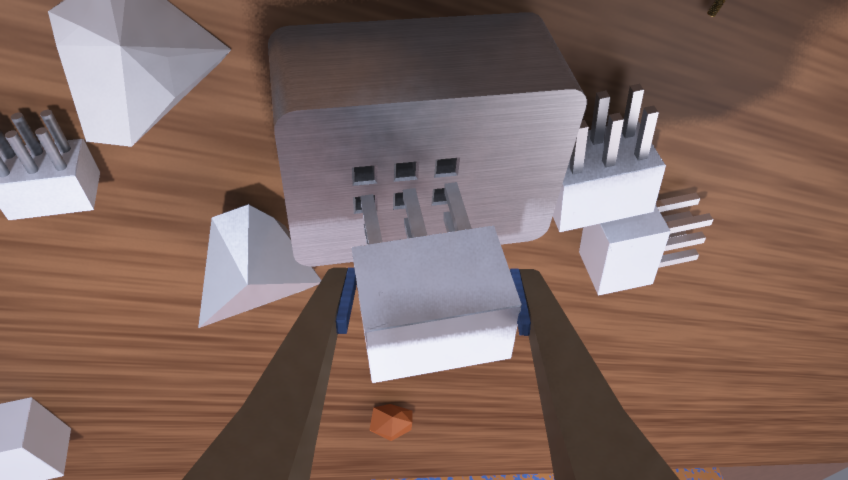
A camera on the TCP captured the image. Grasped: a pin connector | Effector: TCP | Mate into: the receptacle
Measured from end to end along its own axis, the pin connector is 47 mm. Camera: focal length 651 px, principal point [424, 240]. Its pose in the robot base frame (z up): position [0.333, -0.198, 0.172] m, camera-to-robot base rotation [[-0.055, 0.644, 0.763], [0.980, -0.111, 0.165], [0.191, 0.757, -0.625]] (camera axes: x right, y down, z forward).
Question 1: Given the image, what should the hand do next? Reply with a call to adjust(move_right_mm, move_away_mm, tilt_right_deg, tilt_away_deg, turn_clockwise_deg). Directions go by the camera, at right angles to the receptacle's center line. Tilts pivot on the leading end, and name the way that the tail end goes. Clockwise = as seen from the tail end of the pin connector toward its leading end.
adjust(0.4, -1.7, 0, 0, 4)

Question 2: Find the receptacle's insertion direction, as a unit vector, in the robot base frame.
[0.00, 0.00, -1.00]

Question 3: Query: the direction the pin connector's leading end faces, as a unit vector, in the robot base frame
[0.00, 0.00, -1.00]

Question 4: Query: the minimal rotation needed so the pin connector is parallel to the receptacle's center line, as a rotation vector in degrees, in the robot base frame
[0, 0, 0]

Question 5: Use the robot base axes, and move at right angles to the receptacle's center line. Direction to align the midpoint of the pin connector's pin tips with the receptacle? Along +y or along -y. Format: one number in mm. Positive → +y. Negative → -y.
0

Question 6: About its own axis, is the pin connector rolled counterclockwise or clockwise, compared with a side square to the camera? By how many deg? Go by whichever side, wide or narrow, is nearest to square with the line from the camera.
clockwise, 8°
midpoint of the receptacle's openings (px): [405, 186]
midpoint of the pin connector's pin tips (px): [409, 207]
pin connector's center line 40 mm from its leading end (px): [437, 322]
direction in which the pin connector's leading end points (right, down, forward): [-0.19, -0.76, 0.63]
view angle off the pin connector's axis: 48°
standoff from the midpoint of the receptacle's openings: 7 mm
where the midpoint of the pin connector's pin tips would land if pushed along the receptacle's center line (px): [405, 190]
